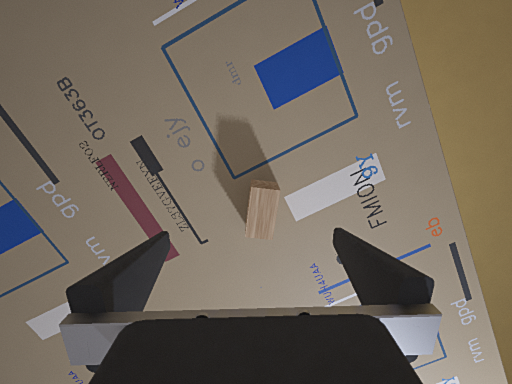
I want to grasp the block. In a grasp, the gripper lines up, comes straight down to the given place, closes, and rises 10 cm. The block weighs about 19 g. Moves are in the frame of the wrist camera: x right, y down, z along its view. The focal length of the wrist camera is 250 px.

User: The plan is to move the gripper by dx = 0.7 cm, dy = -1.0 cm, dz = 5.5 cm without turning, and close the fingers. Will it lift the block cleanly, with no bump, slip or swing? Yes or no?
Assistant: No
